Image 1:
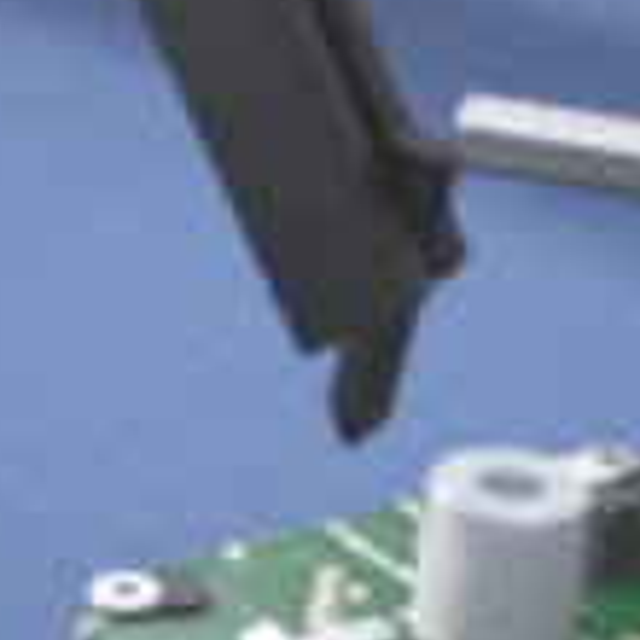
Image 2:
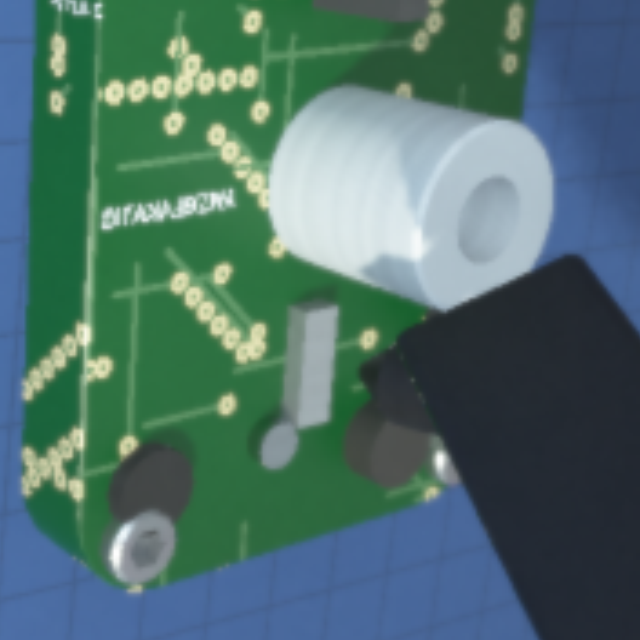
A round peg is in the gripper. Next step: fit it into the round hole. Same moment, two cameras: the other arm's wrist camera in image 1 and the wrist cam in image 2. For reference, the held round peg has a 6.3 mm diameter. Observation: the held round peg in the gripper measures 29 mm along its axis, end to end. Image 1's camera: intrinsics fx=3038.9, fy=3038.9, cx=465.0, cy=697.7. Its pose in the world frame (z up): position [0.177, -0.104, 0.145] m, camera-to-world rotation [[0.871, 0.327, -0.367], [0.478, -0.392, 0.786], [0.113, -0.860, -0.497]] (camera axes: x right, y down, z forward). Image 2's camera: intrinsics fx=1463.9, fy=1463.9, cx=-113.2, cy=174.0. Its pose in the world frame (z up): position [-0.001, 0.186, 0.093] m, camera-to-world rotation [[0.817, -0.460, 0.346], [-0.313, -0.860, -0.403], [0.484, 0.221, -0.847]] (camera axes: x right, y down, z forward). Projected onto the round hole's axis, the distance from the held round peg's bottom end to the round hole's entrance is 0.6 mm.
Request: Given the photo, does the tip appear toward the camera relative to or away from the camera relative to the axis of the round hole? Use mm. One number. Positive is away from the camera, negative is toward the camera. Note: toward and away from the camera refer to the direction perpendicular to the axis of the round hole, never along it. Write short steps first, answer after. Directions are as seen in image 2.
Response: Image 2: tip at (364, 371), round hole at (489, 220)
Image 1: tip at (348, 445), round hole at (510, 484)
Let g be the gap along the axis, d the offset away from image 2's camera, and s the offset downward in image 2
s ≈ 13.4 mm
In image 2 it looks -4.7 mm out along the axis: 0.81 g + 0.59 d - 0.04 s = -4.7
In image 1 it looks 1.5 mm out along the axis: 0.9 g - 0.4 d - 0.16 s = 1.5
Solving: g = 0.6 mm, d = -7.8 mm
So: -7.8
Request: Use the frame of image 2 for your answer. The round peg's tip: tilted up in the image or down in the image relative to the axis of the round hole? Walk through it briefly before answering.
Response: Tip at (364, 371)
10 mm back along its center line: (486, 399)
If it were straight, that would be at (479, 422)
The difference has a component of 24.1 px up in the image
At about 15.21 px/mm, that's 24.1 / 15.21 = 1.6 mm
Its back end leans asin(1.6 / 10) = 9° that way, so its tip points down in the image
So: down
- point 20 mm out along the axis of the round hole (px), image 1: (537, 282)
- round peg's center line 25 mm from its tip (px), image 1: (416, 192)
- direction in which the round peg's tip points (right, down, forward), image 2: [-0.52, -0.07, 0.85]
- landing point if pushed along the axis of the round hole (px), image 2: (357, 368)
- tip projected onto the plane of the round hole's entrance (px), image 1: (347, 451)
